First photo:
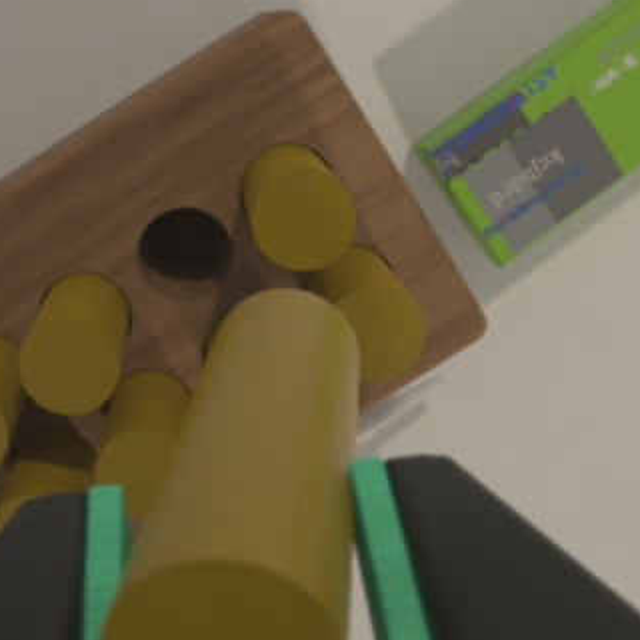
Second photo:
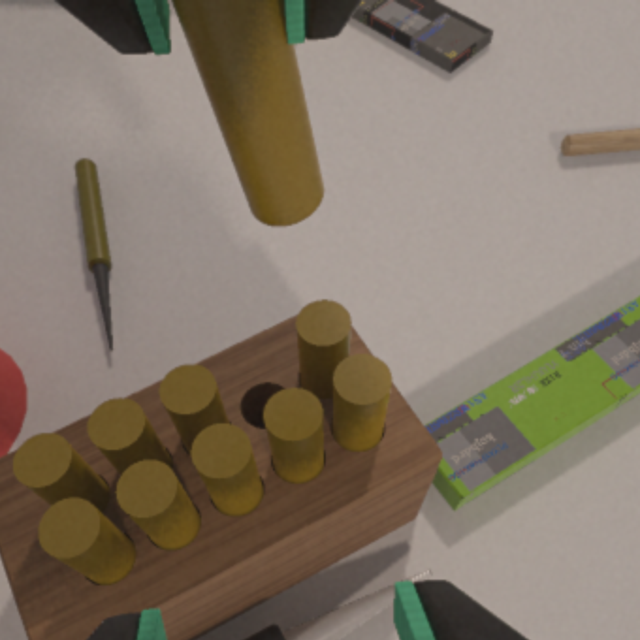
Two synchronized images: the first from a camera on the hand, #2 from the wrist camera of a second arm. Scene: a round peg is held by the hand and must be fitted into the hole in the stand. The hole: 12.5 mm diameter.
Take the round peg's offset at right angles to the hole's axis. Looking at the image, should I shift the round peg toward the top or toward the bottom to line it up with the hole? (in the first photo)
Shift it toward the bottom of the image.
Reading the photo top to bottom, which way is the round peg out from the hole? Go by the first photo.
Toward the top
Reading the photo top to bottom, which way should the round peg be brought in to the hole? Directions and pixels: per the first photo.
Toward the bottom
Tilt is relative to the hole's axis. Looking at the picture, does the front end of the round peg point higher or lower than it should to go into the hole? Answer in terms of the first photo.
higher
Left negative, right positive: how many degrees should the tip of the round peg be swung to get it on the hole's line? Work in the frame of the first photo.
-9°
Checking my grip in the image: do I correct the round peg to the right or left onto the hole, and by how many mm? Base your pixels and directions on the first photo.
Left, 8.1 mm
